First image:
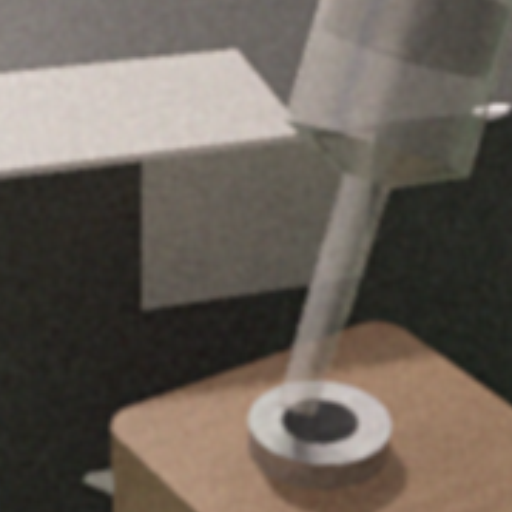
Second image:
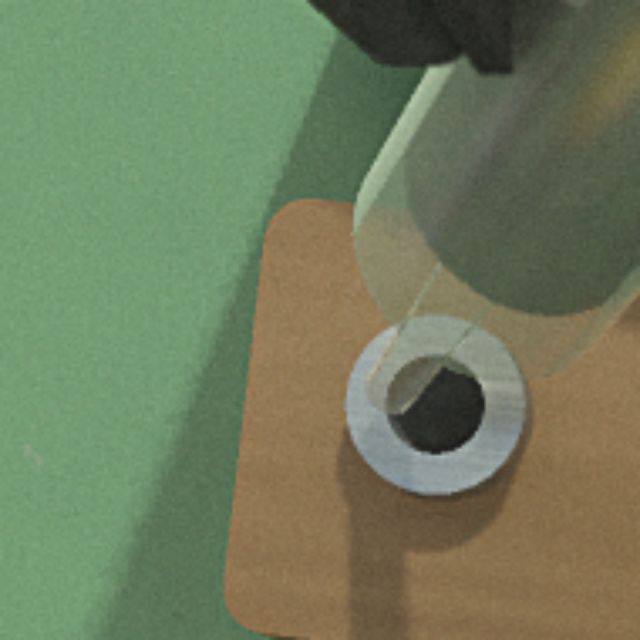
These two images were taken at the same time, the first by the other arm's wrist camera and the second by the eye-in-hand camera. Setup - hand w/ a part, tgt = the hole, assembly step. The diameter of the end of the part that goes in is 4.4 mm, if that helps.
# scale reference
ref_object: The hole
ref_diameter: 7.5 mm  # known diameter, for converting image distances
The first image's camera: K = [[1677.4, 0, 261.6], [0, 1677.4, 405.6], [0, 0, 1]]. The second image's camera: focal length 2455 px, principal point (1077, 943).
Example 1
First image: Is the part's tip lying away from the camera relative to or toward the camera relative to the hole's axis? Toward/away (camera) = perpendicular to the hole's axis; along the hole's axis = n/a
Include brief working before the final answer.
The first image: tip at (296, 409), hole at (319, 421)
The second image: tip at (389, 391), hole at (435, 404)
Let g be the gap along the axis, d the offset away from the first image's camera, and s the offset to the right in the first image
s ≈ -2.3 mm
In the first image it looks 0.9 mm out along the axis: 0.82 g + 0.58 d + 0.01 s = 0.9
In the second image it looks 1.4 mm across the axis (down is positive): -1.0 d + 0.1 s = 1.4
Solving: g = 2.3 mm, d = -1.6 mm
Answer: Toward
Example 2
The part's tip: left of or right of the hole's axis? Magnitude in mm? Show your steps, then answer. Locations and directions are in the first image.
Tip at (296, 409), hole at (319, 421)
Gap along the axis ≈ 2.3 mm
Pushed straight in, it lands at (295, 429)
Its miss has a component of 24.2 px left
Scale that way ≈ 10.64 px/mm
Offset = 24.2 / 10.64 = 2.3 mm
Answer: Left, 2.3 mm
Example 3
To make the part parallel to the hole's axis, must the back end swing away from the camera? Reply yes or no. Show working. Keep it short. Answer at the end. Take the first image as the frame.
If it were straight, the part would be seen about 55° from end-on
It's seen about 84° from end-on
Its back end leans 84 - 55 = 29° away from the camera, so its tip points toward the camera
Answer: No
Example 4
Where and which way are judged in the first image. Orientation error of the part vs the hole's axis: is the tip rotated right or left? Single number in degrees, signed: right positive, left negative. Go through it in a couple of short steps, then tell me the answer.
Tip at (296, 409)
30 mm back along its center line: (392, 95)
If it were straight, that would be at (314, 112)
The difference has a component of 78.9 px right
At about 11.54 px/mm, that's 78.9 / 11.54 = 6.8 mm
Its back end leans asin(6.8 / 30) = 13° that way, so its tip points left
Answer: -13
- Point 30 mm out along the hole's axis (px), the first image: (340, 131)
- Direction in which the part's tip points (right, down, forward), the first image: [-0.29, 0.95, 0.11]
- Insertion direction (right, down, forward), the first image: [-0.04, 0.82, 0.57]
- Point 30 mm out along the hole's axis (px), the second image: (310, 299)
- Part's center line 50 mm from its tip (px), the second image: (616, 75)
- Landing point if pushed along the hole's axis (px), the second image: (398, 398)
